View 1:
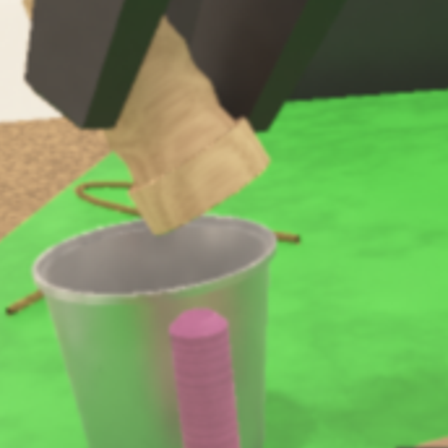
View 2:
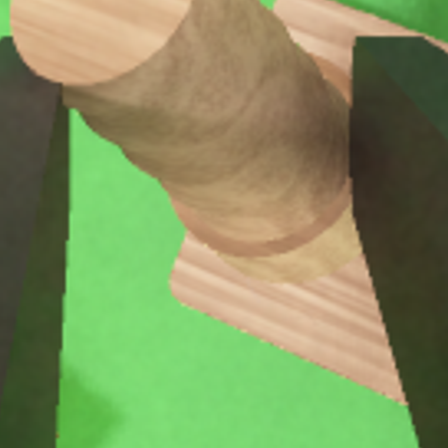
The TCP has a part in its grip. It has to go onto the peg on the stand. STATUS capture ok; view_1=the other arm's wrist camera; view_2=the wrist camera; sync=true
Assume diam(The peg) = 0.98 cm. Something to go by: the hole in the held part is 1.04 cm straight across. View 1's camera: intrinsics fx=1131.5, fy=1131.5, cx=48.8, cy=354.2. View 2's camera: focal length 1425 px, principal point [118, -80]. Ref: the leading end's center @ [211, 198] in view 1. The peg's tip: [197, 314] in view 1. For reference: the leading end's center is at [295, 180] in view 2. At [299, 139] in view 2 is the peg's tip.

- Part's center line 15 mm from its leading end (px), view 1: [161, 118]
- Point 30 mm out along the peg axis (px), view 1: [177, 137]
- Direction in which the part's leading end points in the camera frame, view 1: [0.55, 0.82, 0.16]
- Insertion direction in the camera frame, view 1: [0.15, 0.91, 0.38]
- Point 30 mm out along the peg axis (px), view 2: [258, 138]
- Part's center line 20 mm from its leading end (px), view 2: [214, 98]
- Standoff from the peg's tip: 20 mm
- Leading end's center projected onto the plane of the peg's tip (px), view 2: [319, 176]
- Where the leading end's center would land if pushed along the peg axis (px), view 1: [223, 315]
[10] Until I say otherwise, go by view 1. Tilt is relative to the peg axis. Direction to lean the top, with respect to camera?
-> Toward the camera.
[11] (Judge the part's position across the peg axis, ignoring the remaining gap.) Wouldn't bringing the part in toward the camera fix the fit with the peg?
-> No
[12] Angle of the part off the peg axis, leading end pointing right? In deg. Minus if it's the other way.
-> 26
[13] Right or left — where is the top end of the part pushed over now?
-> It is pushed over to the left.
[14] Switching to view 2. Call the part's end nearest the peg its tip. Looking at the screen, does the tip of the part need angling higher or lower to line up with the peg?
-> Higher
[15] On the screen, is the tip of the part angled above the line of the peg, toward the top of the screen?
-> No
